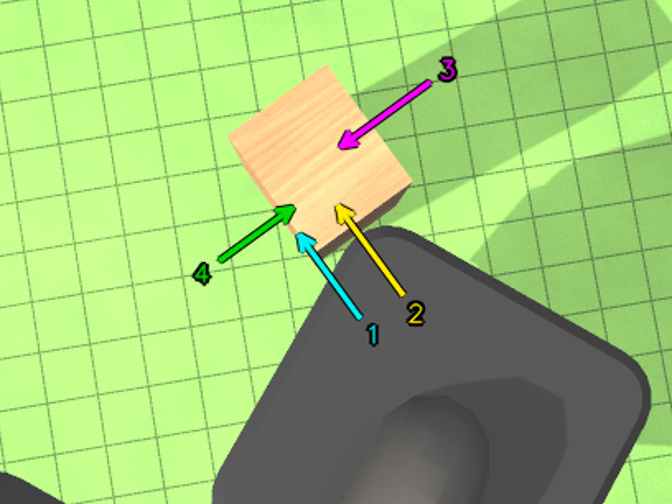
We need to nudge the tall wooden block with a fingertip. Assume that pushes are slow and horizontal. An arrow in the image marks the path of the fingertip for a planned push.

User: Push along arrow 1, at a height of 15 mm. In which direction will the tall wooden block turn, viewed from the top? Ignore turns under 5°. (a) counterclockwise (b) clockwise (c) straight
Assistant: b
